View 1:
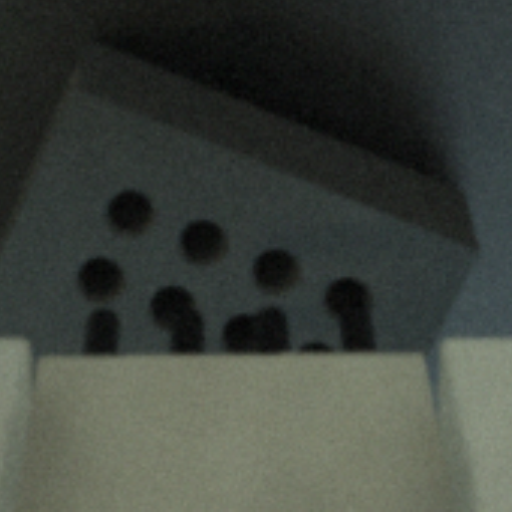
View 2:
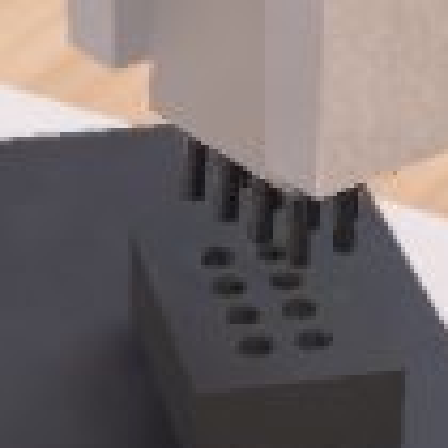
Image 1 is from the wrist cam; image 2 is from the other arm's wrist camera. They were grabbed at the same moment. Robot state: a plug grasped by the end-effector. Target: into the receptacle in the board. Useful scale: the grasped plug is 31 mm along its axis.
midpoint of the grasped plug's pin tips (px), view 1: [229, 357]
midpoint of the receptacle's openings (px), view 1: [223, 289]
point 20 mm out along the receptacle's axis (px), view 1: [216, 477]
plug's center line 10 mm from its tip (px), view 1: [231, 465]
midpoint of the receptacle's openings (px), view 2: [262, 297]
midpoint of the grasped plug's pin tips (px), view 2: [267, 222]
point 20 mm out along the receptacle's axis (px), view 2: [268, 92]
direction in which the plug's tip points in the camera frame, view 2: [-0.07, 0.94, 0.32]
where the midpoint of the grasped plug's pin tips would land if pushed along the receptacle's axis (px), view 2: [265, 292]
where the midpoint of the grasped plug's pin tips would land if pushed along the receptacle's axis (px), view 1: [231, 298]
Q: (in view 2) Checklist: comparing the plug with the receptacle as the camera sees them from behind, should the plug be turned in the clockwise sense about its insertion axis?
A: Yes
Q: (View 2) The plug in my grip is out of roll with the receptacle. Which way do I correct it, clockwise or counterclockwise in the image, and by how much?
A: Clockwise, by 23°.
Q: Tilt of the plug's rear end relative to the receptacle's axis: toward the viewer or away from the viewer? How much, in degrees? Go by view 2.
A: away, 3 degrees
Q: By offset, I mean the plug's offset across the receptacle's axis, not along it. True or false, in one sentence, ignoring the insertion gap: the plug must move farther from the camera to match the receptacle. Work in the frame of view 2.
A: False, it must not move farther from the camera.
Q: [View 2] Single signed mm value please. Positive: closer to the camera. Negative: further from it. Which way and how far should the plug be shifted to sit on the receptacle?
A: 0.8
